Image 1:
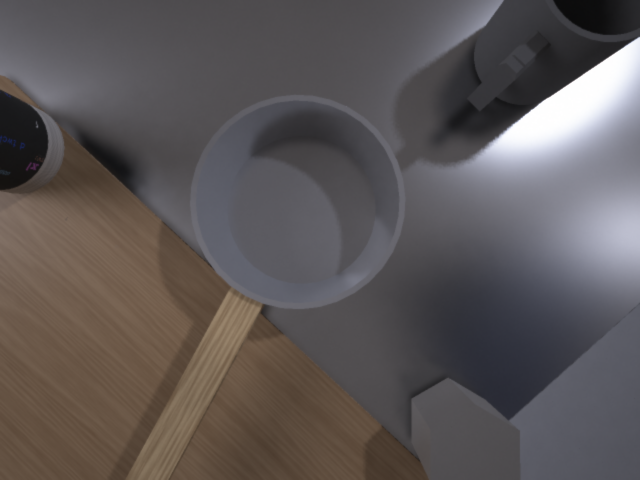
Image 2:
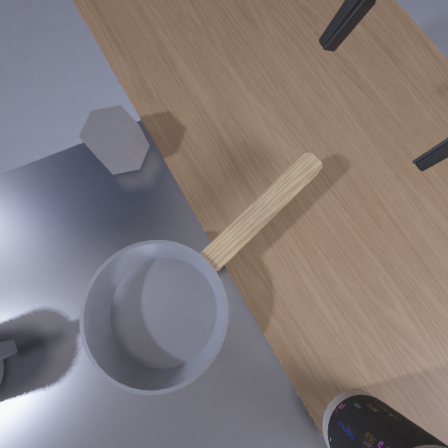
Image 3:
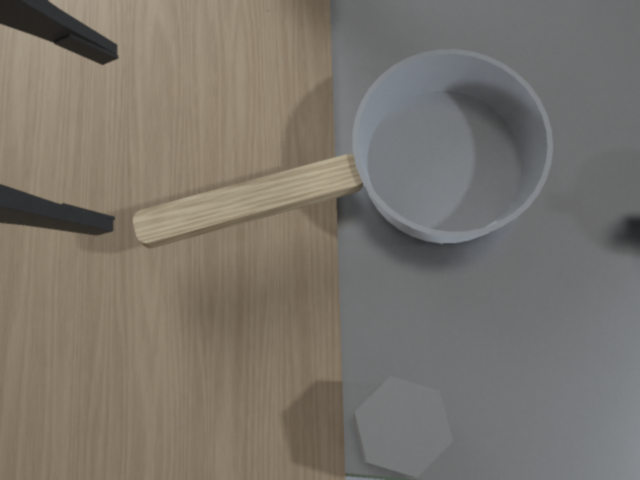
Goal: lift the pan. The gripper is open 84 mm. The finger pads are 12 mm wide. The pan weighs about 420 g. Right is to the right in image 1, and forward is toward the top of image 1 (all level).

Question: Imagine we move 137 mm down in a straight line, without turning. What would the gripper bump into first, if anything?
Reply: Nothing
